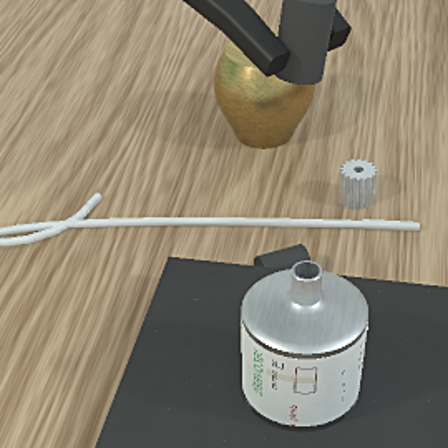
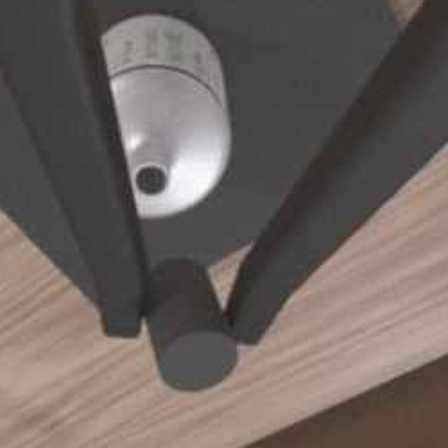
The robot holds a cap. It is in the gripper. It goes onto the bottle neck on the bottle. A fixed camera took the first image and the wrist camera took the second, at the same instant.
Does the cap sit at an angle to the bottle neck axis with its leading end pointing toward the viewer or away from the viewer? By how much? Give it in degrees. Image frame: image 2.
0.7 deg toward
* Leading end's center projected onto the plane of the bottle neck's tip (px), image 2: [169, 137]
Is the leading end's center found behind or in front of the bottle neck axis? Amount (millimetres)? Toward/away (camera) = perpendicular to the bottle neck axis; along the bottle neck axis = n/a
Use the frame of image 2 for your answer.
14.3 mm in front
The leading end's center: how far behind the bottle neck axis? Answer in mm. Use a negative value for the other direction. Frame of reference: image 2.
-14.3
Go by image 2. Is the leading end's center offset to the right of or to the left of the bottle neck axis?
Right
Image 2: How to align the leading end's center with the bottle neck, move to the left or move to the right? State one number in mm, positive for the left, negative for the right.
5.9
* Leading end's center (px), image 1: [297, 75]
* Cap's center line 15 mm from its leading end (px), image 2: [187, 328]
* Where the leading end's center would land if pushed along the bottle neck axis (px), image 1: [290, 248]
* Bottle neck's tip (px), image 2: [151, 180]
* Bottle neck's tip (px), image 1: [307, 270]
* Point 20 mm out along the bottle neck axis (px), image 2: [150, 214]
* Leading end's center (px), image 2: [174, 288]
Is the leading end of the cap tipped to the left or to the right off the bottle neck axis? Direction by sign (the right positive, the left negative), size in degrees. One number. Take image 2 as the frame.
-10.2
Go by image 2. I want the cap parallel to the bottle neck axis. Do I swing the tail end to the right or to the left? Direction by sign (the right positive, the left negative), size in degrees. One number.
-10.2
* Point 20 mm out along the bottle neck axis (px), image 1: [309, 229]
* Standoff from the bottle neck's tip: 75.8 mm
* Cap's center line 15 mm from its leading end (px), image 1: [304, 31]
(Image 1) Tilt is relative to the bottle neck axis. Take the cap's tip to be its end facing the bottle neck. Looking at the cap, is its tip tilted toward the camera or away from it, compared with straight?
toward
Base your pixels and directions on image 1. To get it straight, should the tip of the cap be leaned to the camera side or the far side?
Lean it 7.4° to the far side.
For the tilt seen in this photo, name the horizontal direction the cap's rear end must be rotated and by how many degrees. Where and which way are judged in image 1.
Left, 7.2°
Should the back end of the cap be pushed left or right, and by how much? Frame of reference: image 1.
Left, 7.2°
